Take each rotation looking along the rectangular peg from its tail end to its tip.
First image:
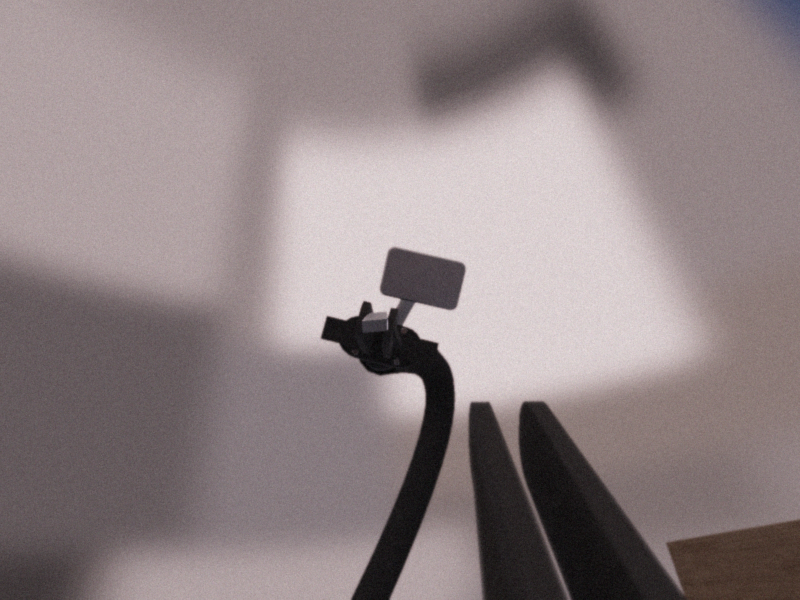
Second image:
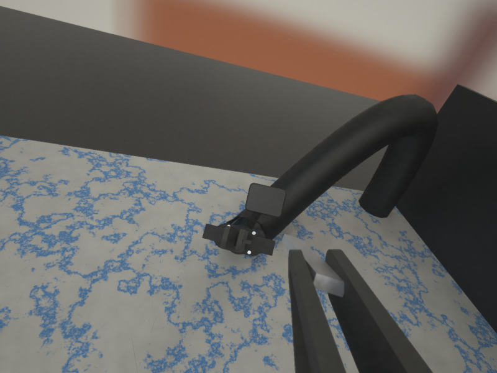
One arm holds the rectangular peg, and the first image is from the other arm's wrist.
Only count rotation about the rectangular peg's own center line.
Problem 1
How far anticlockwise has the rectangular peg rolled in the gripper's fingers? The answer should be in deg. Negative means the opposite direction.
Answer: -19
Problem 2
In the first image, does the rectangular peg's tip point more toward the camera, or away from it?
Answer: Toward
